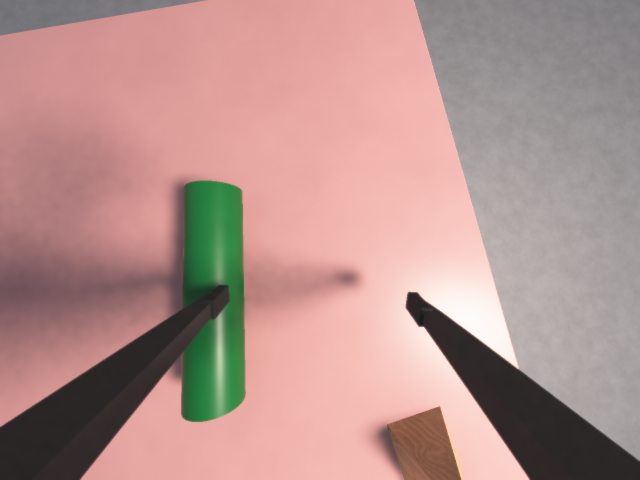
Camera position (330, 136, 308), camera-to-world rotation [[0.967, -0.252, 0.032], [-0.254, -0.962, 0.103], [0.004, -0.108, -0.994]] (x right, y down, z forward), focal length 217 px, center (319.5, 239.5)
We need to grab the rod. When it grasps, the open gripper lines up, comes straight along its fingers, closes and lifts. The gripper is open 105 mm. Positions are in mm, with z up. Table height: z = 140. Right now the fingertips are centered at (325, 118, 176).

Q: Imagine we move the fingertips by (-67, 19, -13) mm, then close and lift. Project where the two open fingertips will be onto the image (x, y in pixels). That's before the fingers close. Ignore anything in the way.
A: (131, 288) and (291, 294)

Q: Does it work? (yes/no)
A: yes
